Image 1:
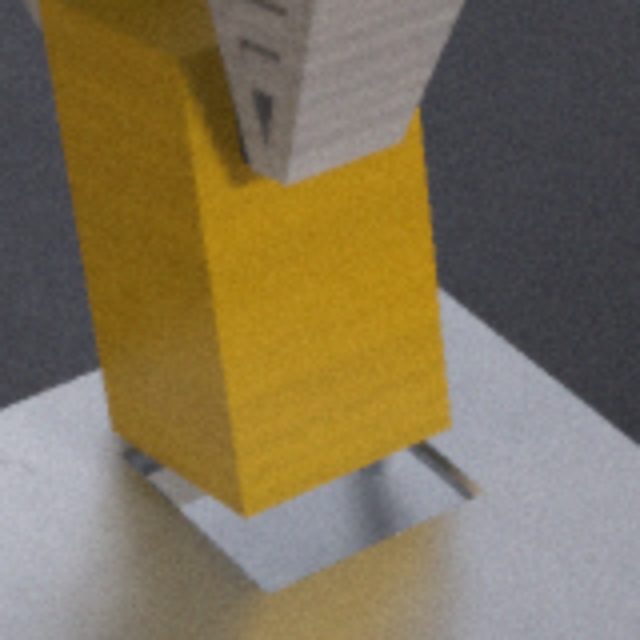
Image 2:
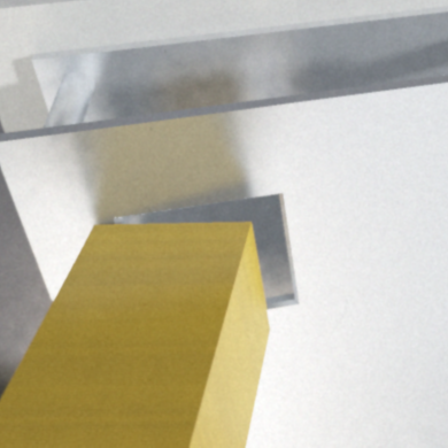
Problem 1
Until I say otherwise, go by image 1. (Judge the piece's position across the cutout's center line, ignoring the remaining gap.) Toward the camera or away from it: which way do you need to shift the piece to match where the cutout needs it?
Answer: Toward

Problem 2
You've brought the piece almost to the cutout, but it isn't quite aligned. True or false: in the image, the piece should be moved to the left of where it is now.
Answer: False

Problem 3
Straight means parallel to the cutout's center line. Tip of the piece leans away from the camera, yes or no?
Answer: No

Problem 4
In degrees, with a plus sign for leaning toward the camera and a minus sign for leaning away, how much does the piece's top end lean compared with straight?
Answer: -10°

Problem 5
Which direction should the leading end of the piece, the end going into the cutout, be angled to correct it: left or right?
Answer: left

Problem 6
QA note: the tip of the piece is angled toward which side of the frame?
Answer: Right

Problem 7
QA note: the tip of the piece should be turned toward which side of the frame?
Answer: Left
